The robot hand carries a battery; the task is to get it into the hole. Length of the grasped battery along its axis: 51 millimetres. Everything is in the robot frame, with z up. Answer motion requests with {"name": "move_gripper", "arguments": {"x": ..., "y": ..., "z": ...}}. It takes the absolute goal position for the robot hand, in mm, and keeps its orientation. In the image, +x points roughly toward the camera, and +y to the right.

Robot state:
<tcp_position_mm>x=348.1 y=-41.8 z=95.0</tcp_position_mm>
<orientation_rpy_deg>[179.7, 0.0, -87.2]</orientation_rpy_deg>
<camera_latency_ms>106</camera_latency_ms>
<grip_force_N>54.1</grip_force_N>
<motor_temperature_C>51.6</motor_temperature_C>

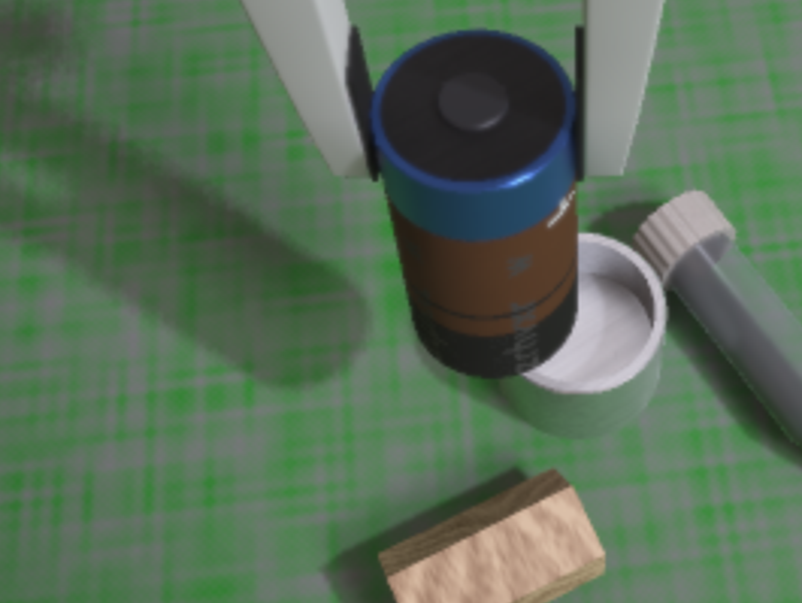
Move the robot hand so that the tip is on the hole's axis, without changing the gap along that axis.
{"name": "move_gripper", "arguments": {"x": 333.5, "y": -29.8, "z": 95.0}}

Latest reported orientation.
[179.7, 0.0, -87.2]

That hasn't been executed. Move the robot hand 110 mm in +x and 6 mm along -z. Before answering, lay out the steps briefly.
Now at x=348.1 y=-41.8 z=95.0
Move by x=110.0 y=0.0 z=-6.0
x: 348.1 + 110.0 = 458.1
y: -41.8 + 0.0 = -41.8
z: 95.0 - 6.0 = 89.0
So: {"name": "move_gripper", "arguments": {"x": 458.1, "y": -41.8, "z": 89.0}}
